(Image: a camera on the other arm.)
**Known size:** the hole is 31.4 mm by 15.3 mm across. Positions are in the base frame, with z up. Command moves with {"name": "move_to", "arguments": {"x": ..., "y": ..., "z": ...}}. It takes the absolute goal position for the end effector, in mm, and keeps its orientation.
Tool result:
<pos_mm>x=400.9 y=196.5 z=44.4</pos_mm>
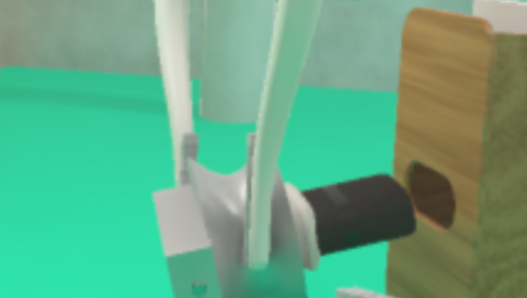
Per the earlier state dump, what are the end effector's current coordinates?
x=400.9 y=196.5 z=44.4
